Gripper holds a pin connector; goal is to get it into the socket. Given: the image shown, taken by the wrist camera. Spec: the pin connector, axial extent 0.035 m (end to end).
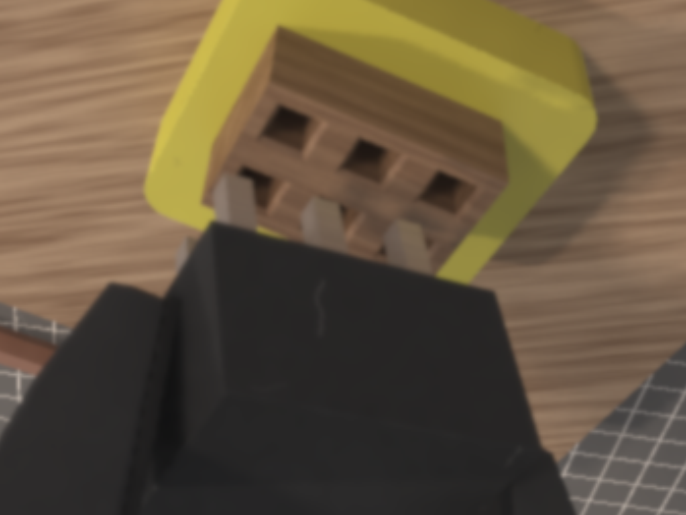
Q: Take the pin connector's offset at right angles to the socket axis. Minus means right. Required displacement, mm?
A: -7 mm
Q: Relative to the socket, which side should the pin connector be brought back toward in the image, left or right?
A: Right
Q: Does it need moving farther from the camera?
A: Yes.
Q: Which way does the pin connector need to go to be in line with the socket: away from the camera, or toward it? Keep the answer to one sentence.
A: It needs to go away from the camera.
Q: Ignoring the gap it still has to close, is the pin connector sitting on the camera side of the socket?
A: Yes
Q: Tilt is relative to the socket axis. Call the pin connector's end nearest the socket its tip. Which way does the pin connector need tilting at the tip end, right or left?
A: Right
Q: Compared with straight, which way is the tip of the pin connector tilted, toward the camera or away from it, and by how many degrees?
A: Toward the camera, 4.8°
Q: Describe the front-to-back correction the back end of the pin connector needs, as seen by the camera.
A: Leaning toward the camera
